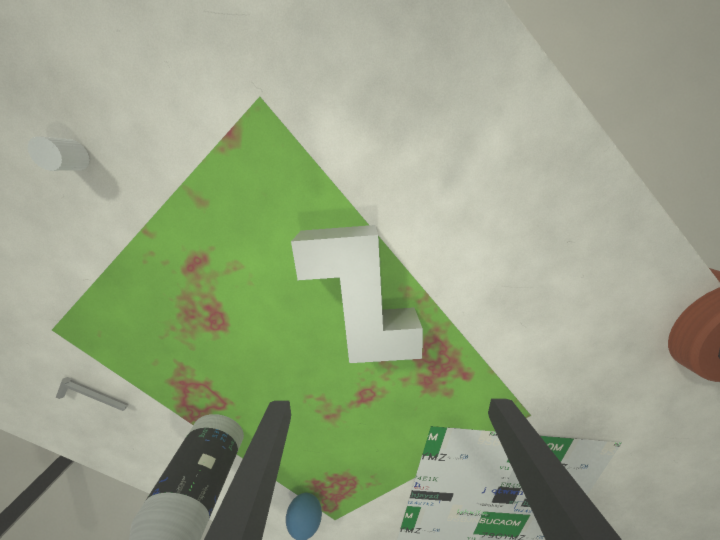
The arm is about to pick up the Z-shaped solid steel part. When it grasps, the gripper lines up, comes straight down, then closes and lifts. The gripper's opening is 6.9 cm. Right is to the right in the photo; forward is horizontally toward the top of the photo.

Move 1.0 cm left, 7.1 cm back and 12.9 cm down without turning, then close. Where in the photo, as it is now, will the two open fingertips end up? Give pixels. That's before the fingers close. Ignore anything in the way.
(320, 346) and (398, 346)

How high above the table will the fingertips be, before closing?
0.5 cm

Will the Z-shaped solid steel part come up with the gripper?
No.
